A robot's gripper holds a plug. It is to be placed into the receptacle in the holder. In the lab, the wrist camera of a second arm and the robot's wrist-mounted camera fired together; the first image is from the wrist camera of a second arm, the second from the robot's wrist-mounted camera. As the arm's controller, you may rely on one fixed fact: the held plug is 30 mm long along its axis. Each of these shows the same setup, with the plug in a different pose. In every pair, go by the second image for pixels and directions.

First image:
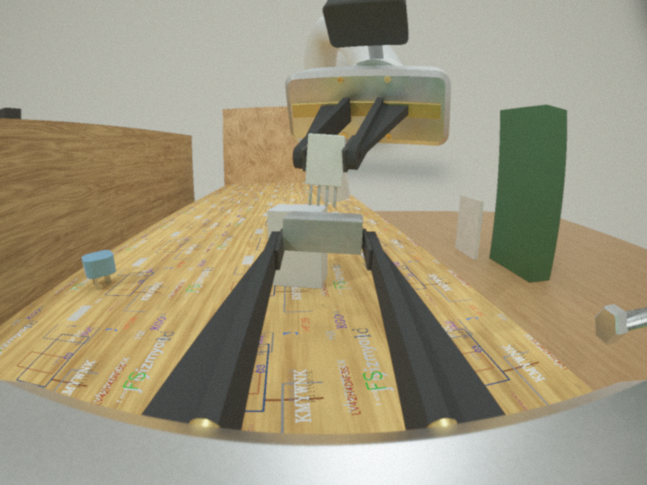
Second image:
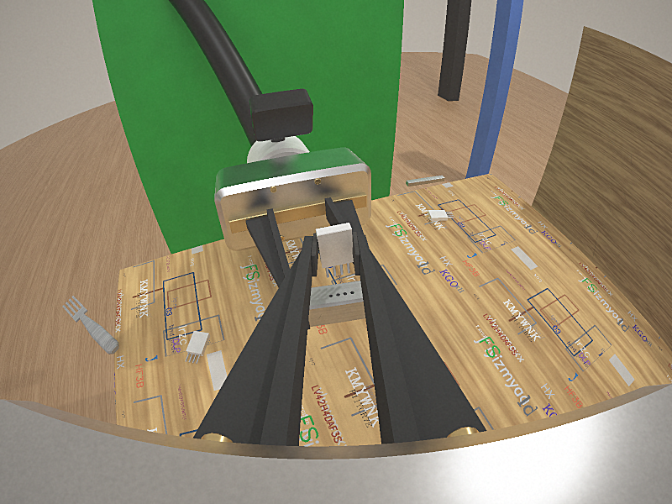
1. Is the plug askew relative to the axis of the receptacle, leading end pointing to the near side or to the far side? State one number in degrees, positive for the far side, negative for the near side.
2
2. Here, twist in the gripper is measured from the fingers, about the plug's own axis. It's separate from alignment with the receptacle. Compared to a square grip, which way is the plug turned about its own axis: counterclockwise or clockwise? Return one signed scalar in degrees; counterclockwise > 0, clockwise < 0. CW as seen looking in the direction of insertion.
11
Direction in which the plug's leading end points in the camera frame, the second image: [0.07, 0.69, 0.72]

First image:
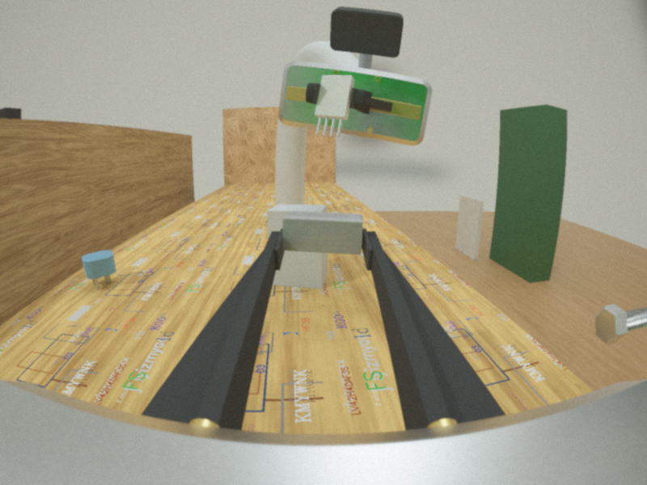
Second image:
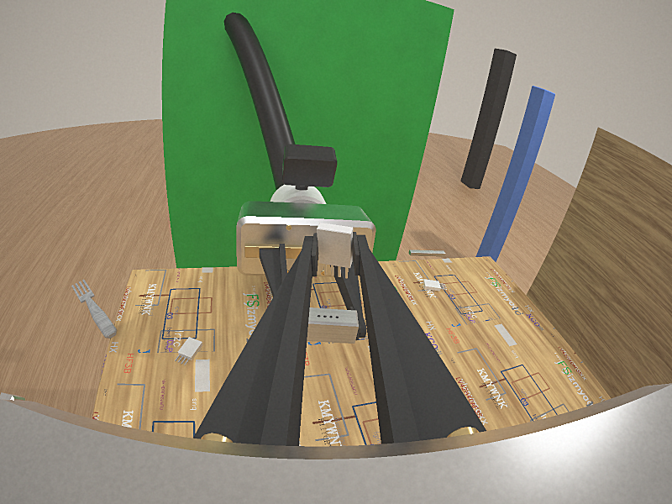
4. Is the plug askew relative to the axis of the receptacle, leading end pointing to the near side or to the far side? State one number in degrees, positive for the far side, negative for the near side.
11
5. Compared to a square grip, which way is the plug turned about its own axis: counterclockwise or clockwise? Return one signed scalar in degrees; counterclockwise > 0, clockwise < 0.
-15
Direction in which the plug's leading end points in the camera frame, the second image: [0.02, 0.73, 0.69]
